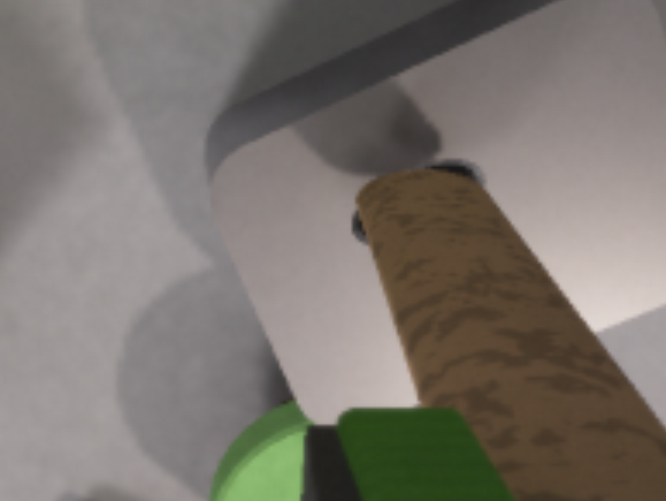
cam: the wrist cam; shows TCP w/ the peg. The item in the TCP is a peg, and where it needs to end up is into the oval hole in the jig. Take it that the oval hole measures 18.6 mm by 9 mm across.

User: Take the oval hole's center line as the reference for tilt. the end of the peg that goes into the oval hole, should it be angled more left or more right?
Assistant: left
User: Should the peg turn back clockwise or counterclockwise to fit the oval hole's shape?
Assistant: counterclockwise
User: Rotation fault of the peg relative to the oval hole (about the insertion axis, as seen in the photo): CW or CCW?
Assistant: CW
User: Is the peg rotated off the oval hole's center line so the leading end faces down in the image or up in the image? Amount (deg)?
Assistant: up, 1 degree
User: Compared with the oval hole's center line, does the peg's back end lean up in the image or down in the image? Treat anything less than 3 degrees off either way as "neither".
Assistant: neither
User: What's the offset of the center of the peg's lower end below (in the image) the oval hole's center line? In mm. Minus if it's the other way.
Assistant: -2.7
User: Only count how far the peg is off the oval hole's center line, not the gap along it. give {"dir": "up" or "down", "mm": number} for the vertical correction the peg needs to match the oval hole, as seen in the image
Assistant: {"dir": "down", "mm": 2.7}
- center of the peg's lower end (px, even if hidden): (421, 199)
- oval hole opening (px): (417, 203)
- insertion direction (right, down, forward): [0.03, -0.40, 0.91]
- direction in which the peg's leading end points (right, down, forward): [0.08, -0.42, 0.90]
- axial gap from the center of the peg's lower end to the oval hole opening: 8.8 mm
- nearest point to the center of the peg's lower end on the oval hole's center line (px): (429, 218)
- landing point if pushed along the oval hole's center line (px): (410, 185)
